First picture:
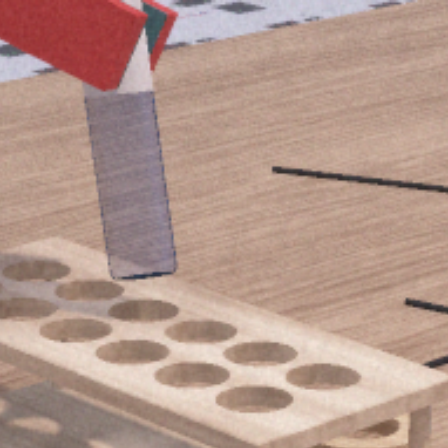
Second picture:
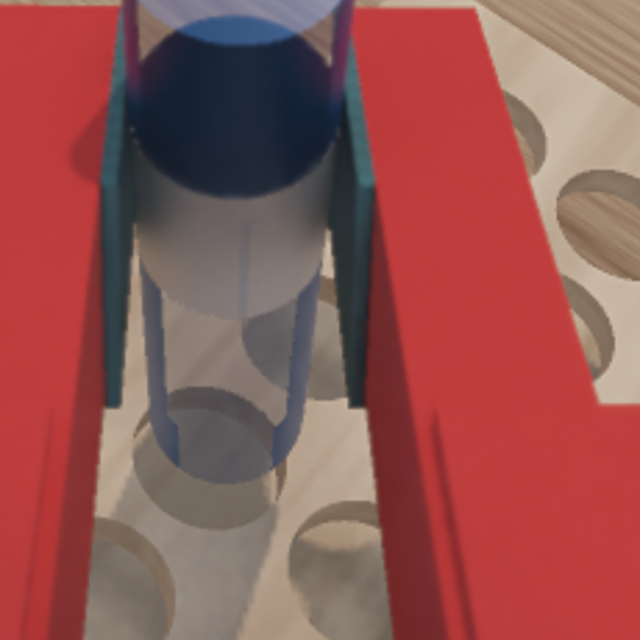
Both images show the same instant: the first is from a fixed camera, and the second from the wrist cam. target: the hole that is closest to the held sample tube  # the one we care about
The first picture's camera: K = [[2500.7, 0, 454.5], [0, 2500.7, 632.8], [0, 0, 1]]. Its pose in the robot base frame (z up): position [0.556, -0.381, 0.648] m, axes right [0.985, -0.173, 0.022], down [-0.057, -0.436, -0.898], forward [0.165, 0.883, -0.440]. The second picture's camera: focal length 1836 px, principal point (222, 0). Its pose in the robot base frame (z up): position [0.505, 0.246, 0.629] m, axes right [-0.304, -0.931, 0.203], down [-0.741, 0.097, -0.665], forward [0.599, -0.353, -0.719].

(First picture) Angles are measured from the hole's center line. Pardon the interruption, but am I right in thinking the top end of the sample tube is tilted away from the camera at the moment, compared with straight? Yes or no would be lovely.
Yes

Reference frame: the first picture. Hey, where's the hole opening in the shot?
(143, 310)

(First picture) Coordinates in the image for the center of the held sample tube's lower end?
(144, 276)

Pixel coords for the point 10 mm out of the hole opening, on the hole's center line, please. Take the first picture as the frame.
(142, 269)

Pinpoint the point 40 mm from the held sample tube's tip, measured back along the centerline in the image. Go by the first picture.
(119, 102)

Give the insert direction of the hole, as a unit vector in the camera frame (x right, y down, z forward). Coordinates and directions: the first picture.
[-0.02, 0.90, 0.44]

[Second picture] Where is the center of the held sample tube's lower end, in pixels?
(226, 412)

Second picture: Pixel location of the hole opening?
(210, 456)

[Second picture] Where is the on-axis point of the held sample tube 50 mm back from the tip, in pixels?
(232, 184)

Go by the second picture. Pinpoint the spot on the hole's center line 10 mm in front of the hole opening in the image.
(229, 408)

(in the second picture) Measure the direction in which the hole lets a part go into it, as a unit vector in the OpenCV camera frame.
[-0.20, 0.66, 0.72]

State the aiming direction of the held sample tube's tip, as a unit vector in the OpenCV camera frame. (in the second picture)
[-0.01, 0.55, 0.83]

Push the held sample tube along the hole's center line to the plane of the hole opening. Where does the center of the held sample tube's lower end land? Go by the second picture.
(210, 452)

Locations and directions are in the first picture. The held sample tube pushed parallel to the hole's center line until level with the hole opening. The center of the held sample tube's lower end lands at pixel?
(145, 311)
